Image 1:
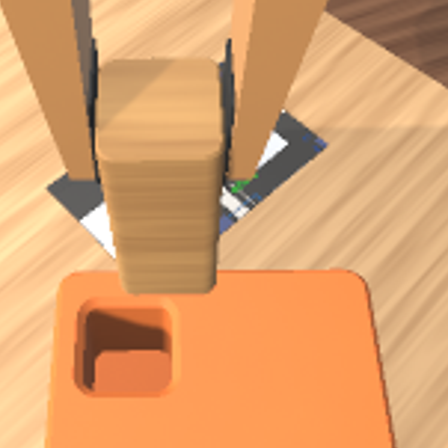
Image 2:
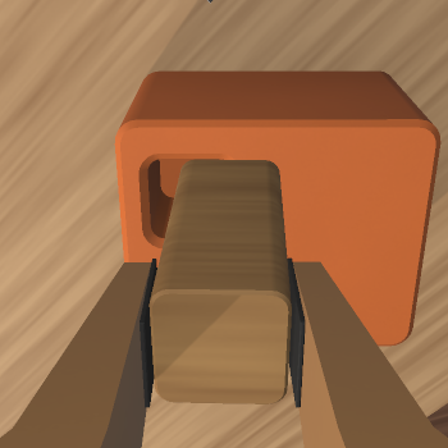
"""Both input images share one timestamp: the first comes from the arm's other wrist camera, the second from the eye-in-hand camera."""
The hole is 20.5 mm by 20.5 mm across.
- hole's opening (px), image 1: (127, 344)
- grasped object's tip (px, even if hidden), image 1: (168, 252)
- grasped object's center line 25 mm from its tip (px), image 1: (164, 192)
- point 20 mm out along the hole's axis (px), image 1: (123, 308)
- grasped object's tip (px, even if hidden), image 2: (230, 205)
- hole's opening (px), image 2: (190, 202)
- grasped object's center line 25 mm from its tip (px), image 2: (226, 263)
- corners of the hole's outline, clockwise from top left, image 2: (146, 161), (233, 161), (233, 241), (150, 241)
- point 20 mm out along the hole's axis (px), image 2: (186, 236)
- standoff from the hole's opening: 27 mm
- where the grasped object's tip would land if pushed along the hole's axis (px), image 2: (230, 163)
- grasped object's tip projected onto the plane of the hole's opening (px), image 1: (168, 305)

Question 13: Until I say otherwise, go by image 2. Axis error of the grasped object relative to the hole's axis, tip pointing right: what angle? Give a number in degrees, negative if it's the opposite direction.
+1

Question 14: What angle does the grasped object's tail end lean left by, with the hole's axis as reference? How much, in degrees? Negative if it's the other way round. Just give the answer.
+1

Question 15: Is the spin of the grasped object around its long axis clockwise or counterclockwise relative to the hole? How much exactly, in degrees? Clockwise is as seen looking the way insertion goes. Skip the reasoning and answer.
0°

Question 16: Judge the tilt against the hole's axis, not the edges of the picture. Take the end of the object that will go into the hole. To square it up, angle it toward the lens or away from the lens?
Away from the lens

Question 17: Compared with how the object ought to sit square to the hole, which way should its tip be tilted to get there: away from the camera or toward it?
Away from the camera

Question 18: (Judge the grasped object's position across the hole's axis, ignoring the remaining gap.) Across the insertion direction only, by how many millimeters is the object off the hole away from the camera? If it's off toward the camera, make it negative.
-11 mm

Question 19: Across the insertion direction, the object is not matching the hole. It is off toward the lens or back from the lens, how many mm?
Toward the lens, 11 mm.

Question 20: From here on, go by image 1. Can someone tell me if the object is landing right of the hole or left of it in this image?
It's landing right of it.

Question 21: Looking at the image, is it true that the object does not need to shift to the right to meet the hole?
Yes
